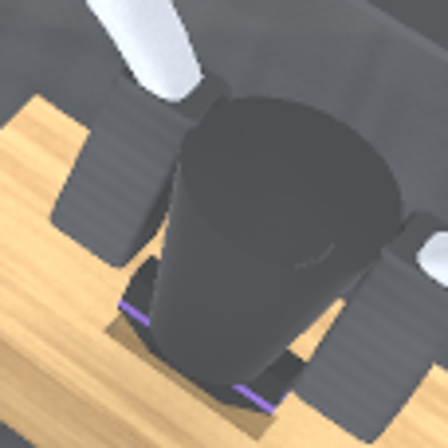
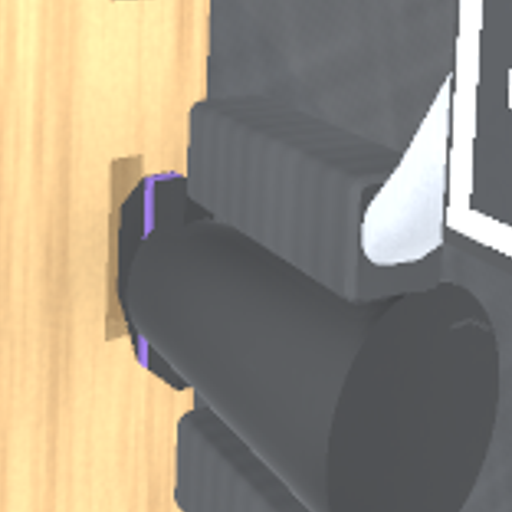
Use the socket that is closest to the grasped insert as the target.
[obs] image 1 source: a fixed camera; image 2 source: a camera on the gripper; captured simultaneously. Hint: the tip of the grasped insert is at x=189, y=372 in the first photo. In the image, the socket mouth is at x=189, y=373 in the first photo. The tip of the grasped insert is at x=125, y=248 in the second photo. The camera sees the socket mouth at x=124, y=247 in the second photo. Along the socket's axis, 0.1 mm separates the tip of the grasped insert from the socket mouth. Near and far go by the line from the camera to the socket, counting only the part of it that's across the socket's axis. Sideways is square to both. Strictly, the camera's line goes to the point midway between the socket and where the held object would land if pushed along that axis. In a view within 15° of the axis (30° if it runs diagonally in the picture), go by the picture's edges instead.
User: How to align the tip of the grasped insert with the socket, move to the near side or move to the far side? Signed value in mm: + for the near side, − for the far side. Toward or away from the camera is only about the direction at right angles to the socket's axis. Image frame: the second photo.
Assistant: 0
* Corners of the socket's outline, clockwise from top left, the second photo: x=110, y=159, x=143, y=154, x=137, y=332, x=104, y=342
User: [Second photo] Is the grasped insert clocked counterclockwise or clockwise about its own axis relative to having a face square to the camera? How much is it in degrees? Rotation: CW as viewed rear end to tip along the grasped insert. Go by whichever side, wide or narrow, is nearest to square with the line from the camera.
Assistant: Counterclockwise, 34°
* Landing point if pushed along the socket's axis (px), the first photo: x=189, y=373
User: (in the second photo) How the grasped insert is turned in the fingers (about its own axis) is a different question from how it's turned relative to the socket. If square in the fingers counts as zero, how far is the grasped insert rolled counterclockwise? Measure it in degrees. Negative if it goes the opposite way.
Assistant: 0
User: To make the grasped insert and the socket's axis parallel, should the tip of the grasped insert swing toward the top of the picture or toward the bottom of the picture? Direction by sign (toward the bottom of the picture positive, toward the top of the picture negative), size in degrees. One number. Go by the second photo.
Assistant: 0
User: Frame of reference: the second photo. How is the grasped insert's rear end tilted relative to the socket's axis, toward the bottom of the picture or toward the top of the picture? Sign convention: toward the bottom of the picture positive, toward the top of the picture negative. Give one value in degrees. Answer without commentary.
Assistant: 0
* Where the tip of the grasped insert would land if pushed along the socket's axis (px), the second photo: x=124, y=247
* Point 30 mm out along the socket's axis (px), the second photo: x=358, y=387
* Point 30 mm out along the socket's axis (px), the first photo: x=273, y=215
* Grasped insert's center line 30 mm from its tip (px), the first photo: x=273, y=214
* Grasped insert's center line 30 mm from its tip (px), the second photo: x=359, y=388
